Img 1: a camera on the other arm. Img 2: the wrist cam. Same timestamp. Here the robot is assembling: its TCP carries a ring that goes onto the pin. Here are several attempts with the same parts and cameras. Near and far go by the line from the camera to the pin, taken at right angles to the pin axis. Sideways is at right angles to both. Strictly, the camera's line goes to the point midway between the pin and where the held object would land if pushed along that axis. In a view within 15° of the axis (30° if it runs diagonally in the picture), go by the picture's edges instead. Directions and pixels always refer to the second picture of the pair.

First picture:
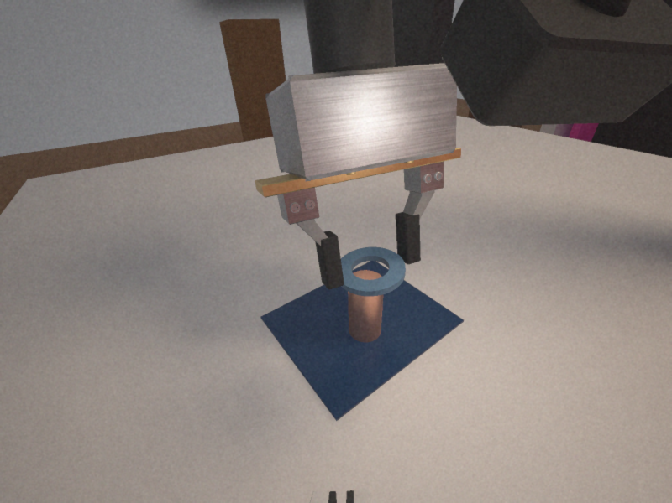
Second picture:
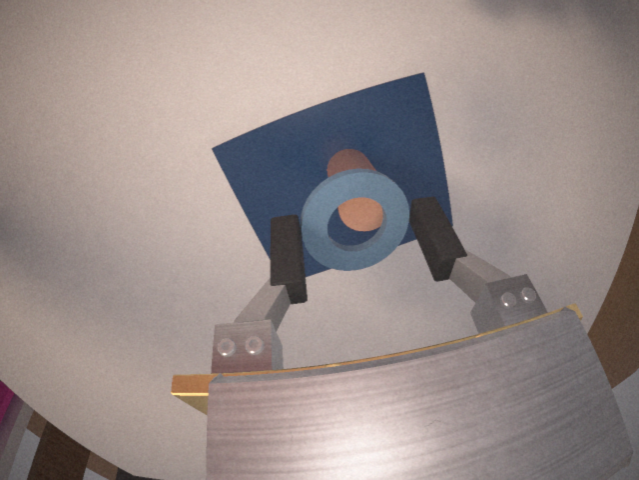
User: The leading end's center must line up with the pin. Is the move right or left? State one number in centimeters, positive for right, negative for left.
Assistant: 0.69
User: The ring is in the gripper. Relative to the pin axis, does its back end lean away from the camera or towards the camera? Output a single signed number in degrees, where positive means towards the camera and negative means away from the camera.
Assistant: -2
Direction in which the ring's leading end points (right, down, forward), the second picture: [-0.17, -0.53, 0.83]

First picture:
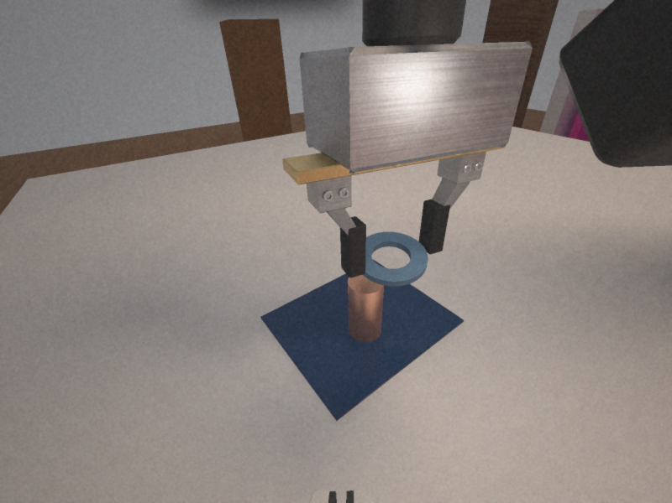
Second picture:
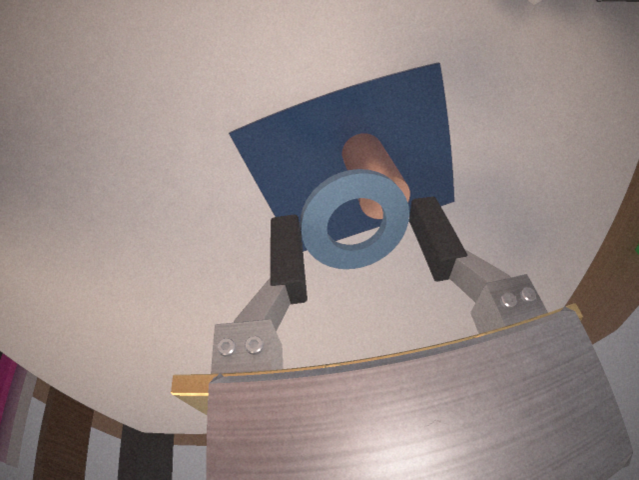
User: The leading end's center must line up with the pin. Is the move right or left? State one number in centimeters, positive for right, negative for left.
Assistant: 1.60
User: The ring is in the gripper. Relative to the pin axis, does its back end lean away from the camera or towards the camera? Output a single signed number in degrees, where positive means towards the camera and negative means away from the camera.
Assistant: 6
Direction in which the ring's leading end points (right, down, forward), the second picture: [-0.16, -0.57, 0.81]

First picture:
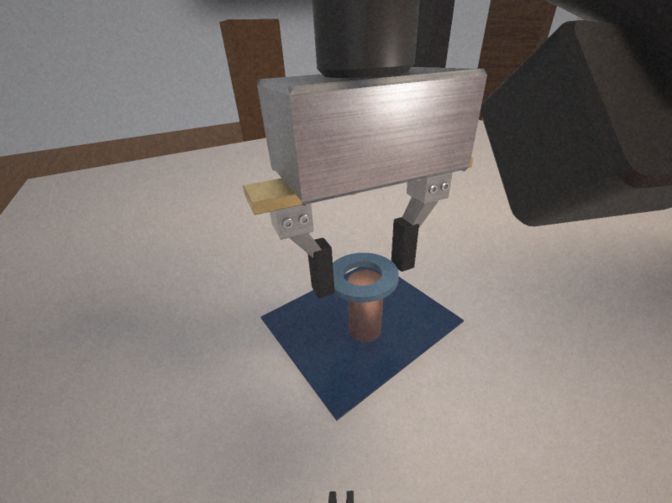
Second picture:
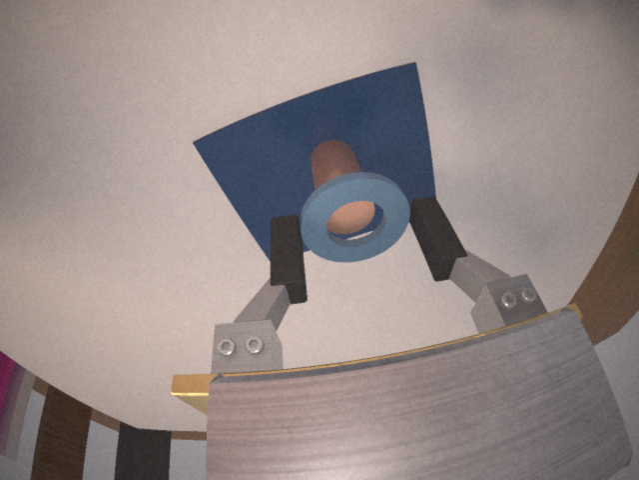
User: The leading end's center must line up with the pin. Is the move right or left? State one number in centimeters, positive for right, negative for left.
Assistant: -0.24
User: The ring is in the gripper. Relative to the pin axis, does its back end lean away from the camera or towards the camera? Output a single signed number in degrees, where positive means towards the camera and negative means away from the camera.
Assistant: -2
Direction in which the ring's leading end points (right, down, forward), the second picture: [-0.12, -0.70, 0.70]
